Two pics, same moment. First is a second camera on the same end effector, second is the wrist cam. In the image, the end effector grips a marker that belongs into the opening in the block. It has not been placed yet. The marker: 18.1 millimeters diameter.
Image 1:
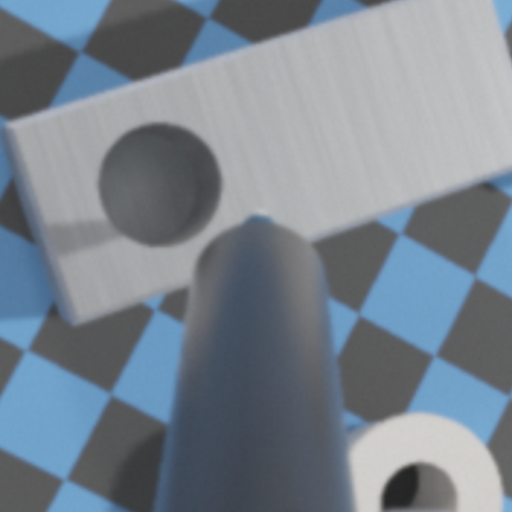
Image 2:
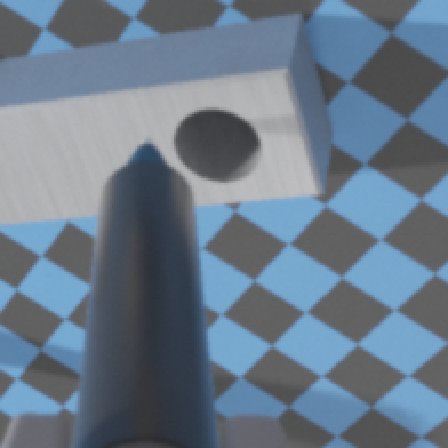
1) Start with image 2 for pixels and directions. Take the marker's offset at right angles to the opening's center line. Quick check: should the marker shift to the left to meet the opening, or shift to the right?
It should shift to the right.
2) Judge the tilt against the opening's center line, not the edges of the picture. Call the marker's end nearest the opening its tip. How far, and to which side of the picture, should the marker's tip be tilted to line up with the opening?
8° to the right
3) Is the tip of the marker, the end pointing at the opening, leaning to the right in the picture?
No
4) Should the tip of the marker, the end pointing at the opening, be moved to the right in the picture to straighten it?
Yes
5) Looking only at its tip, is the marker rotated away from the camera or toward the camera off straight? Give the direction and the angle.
Away from the camera, 19°
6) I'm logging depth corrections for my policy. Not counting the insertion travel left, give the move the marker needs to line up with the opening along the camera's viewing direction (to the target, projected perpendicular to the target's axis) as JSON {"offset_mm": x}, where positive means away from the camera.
{"offset_mm": 1}
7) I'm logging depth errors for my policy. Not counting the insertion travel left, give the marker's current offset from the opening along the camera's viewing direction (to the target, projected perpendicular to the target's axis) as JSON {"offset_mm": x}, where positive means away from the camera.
{"offset_mm": -1}
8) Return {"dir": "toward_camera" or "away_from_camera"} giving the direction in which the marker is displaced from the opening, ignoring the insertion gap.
{"dir": "toward_camera"}
